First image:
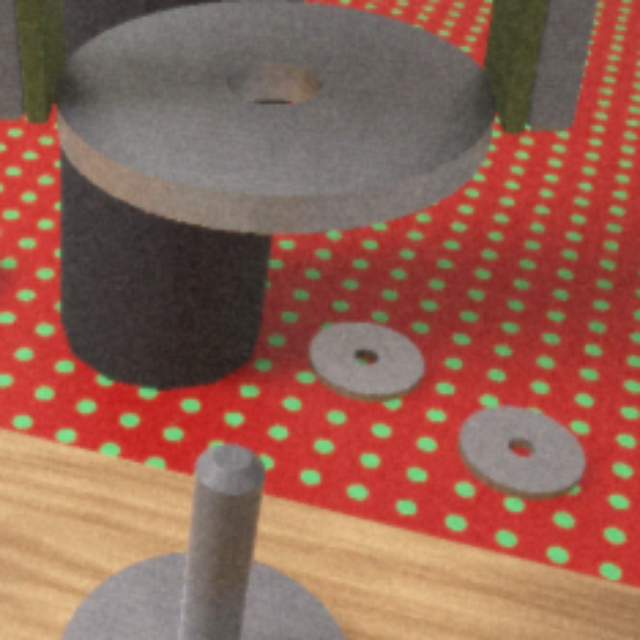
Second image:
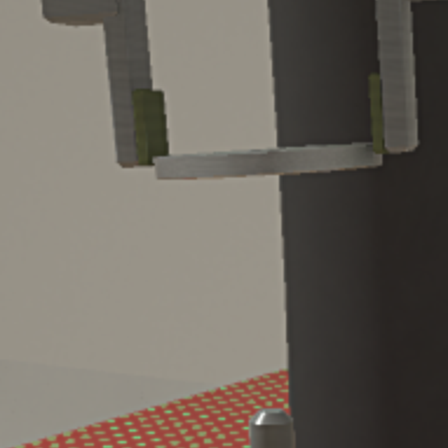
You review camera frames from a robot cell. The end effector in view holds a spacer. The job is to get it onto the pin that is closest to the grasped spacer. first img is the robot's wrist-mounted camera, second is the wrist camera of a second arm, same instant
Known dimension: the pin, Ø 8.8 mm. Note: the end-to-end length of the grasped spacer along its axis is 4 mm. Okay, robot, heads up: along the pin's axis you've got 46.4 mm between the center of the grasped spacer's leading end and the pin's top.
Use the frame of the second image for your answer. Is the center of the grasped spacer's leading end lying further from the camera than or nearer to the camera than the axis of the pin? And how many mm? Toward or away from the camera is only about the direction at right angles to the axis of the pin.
0.1 mm nearer
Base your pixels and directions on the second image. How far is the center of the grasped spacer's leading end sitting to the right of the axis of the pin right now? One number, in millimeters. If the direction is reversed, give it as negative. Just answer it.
-0.1
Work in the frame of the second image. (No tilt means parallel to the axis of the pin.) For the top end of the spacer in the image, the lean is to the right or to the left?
left
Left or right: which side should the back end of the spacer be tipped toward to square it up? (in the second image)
Right
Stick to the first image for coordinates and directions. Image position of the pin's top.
[232, 457]
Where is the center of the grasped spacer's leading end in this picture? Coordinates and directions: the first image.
[272, 120]
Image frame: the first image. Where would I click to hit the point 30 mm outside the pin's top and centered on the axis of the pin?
[256, 254]
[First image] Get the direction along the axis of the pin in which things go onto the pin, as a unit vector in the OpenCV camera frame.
[-0.08, 0.81, 0.58]
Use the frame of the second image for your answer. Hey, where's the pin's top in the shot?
[271, 410]
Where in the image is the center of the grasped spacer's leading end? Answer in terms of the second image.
[269, 171]
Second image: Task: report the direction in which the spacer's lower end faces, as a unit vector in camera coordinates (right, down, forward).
[0.06, 0.98, 0.21]
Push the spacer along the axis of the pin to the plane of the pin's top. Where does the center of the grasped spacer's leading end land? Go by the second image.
[271, 410]
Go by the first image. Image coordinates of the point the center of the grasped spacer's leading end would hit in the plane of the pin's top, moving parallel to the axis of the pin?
[231, 457]
